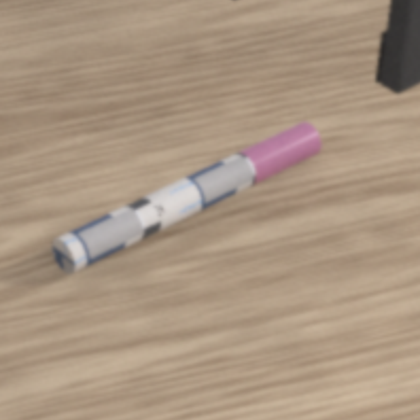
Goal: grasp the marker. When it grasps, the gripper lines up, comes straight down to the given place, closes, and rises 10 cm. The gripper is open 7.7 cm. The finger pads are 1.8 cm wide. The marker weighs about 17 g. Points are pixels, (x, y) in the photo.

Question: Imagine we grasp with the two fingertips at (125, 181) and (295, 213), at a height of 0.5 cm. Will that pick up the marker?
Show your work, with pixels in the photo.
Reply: Way in: clear.
The fingers overlap it by 1.1 cm from their tips.
Width at the pads: 2.9 cm
Once gripped, the pads press on it head-on.
Weight: about 17 g
Center of mass: (193, 194), 0.5 cm horizontally from the middle of where it's gripped
The pads can hold that.
Answer: Yes.
